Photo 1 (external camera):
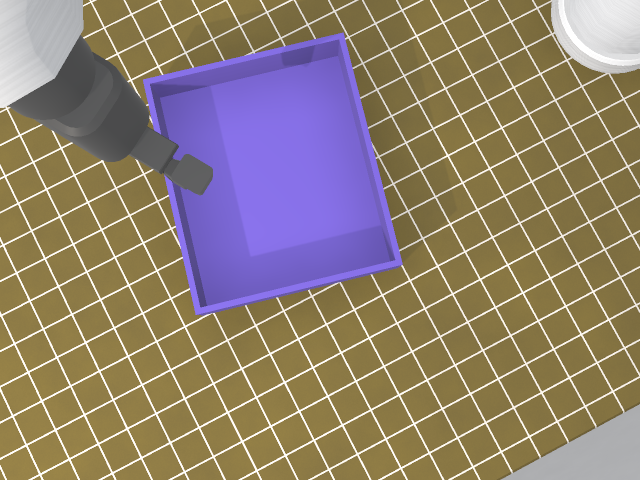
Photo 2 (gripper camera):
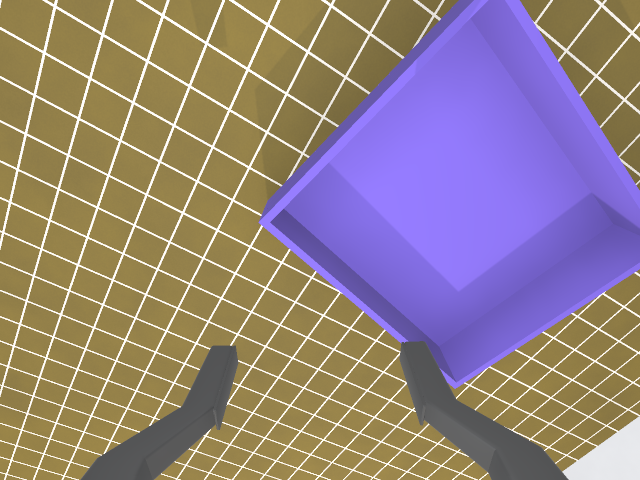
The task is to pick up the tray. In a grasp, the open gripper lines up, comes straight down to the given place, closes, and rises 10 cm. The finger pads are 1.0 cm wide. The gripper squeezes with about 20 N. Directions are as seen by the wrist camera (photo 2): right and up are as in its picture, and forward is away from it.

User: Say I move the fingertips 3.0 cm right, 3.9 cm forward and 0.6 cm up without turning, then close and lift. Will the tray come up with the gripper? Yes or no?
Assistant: No
